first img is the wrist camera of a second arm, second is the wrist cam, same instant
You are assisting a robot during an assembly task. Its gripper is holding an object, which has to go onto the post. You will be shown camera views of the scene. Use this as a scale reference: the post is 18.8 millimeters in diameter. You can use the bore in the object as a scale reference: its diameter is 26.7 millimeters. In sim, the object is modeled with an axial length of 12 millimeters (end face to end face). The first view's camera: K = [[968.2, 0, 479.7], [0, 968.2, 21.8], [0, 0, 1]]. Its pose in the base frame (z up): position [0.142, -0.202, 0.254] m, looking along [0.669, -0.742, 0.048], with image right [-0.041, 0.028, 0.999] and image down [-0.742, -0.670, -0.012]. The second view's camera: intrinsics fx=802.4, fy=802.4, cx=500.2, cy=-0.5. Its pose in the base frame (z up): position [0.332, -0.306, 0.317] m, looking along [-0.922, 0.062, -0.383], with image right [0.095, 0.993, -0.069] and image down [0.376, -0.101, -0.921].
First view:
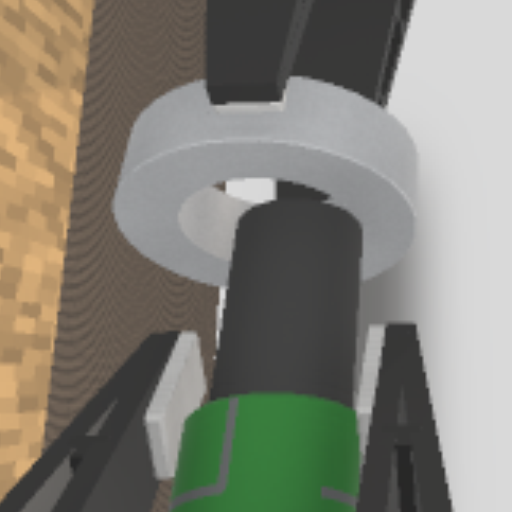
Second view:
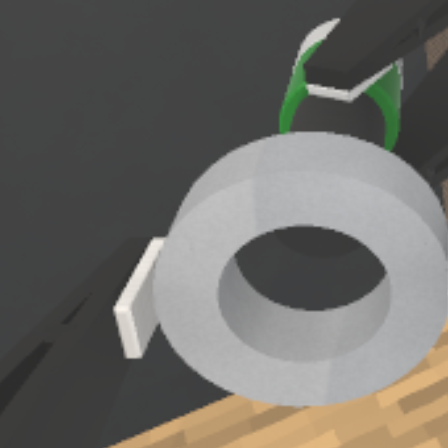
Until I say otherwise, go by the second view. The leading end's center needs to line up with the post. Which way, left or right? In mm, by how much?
Right, 0.4 mm

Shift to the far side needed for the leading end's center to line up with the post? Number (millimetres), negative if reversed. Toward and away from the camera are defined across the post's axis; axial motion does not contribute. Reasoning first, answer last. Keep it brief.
The second view: leading end at (314, 248), post at (323, 212)
The first view: leading end at (268, 226), post at (300, 231)
Let g be the gap along the axis, d the offset away from the second view's camera, and s the offset to the right in the second view
s ≈ -0.4 mm
In the second view it looks 5.9 mm out along the axis: 0.59 g + 0.8 d = 5.9
In the first view it looks 0.5 mm out along the axis: 0.87 g - 0.22 d + 0.44 s = 0.5
Solving: g = 2.2 mm, d = 5.7 mm
Final answer: -5.7
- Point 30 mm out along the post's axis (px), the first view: (317, 75)
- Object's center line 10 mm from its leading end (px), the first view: (275, 170)
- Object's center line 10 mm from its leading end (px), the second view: (306, 289)
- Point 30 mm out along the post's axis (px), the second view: (299, 348)
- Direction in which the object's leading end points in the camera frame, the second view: [-0.09, -0.36, 0.93]
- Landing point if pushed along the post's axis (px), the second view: (316, 240)
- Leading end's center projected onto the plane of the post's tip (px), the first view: (266, 239)

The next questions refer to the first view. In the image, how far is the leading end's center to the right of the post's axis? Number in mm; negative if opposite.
-4.9

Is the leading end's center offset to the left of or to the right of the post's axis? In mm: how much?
Left, 4.9 mm
